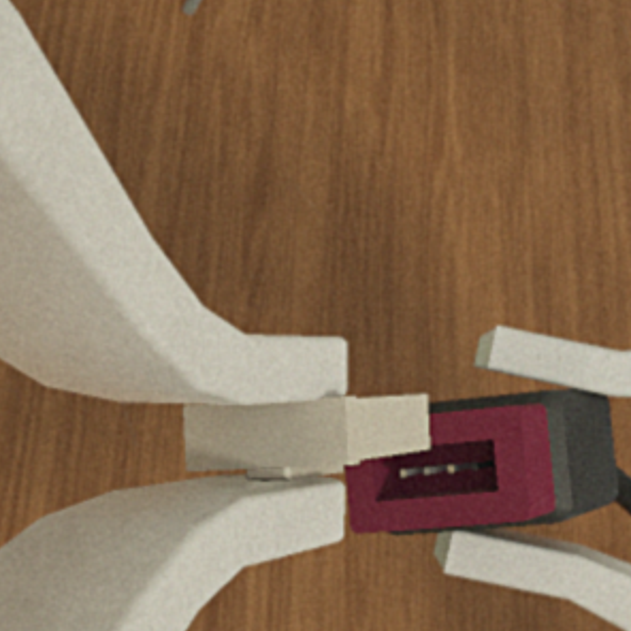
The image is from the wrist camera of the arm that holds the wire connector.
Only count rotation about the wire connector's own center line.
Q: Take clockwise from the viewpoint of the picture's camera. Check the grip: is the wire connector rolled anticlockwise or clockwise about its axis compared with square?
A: anticlockwise

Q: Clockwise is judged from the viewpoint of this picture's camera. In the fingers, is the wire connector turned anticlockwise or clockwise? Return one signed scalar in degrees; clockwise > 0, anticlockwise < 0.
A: -4

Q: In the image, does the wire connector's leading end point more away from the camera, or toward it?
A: away

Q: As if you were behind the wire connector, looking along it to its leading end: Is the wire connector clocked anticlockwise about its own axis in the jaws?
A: yes

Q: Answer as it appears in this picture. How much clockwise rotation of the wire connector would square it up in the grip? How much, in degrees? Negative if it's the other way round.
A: 4
